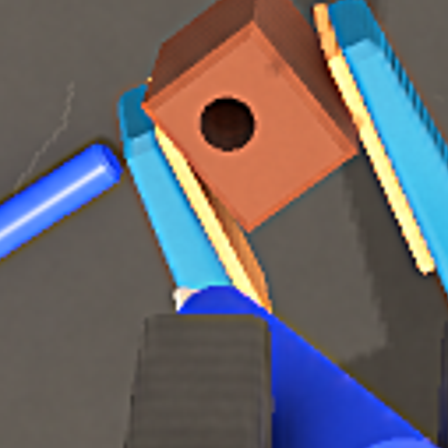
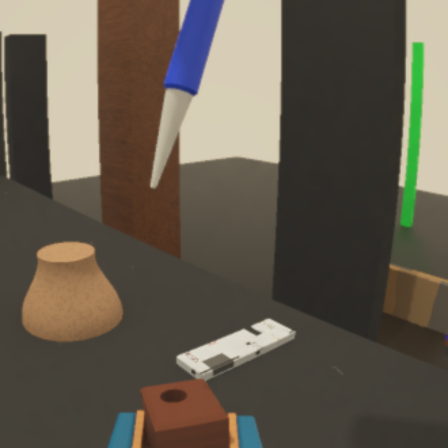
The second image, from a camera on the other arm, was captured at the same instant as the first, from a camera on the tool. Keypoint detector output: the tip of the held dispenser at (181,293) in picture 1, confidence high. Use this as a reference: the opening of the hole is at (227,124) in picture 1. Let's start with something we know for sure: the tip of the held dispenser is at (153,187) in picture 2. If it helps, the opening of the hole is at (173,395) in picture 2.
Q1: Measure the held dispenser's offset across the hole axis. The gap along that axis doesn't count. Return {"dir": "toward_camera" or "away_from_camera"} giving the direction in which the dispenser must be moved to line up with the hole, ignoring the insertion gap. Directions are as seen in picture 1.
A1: {"dir": "toward_camera"}
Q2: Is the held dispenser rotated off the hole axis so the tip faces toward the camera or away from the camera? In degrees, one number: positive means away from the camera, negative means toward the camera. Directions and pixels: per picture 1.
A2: +17
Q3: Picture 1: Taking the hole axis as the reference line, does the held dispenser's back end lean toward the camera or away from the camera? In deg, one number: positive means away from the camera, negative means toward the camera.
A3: -17
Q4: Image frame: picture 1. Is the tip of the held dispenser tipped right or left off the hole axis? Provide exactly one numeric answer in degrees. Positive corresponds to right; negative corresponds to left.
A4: -10
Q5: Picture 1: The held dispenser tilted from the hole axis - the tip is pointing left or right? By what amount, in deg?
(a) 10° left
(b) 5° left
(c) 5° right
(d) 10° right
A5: a
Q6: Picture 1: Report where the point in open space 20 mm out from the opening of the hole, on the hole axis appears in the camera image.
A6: (217,175)
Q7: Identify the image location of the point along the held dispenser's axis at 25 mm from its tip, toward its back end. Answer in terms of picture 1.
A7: (220,331)
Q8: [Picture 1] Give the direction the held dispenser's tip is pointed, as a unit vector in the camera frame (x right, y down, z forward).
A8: [-0.23, -0.20, 0.95]
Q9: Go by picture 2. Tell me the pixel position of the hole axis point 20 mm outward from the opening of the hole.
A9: (168,327)
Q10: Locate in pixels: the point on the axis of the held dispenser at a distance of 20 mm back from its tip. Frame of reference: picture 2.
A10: (175,106)
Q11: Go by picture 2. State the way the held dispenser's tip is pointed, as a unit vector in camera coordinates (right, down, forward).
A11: [-0.26, 0.97, -0.02]
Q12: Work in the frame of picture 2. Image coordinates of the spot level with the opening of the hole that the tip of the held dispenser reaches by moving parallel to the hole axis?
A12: (167,396)
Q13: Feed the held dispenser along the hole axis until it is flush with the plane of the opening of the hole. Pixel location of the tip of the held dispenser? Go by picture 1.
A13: (215,129)
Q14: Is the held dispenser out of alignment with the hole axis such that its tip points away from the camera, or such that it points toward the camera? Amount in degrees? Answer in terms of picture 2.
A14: 7° toward
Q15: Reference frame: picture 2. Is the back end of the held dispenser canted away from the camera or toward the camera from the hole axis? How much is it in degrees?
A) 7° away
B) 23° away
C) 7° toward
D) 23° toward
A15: A
